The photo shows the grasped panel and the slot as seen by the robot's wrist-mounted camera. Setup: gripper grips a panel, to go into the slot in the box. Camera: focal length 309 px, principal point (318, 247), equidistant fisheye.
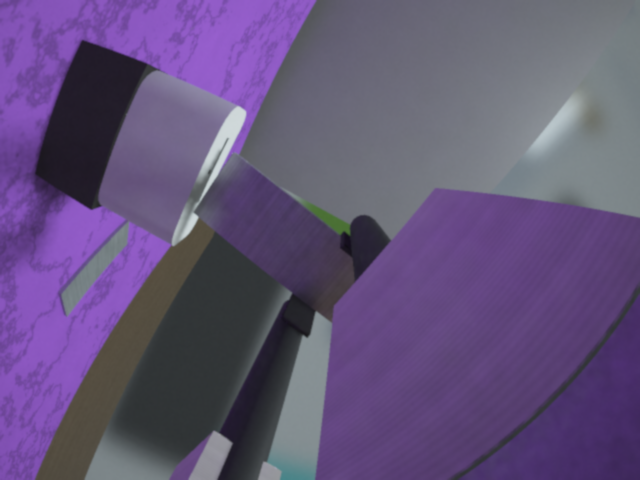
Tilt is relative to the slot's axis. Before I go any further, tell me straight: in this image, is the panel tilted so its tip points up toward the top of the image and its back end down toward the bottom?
Yes
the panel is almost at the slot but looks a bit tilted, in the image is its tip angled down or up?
its tip is angled up.
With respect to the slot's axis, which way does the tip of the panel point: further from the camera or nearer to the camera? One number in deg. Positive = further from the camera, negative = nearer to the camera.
+8
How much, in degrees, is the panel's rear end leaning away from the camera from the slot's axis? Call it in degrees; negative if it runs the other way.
-8
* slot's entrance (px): (212, 170)
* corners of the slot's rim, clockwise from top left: (227, 137), (229, 138), (198, 202), (196, 203)
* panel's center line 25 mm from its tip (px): (260, 220)
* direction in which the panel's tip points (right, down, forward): [-0.78, -0.62, -0.07]
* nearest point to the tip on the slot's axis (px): (219, 174)
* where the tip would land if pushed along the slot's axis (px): (206, 178)
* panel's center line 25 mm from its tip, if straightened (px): (267, 210)
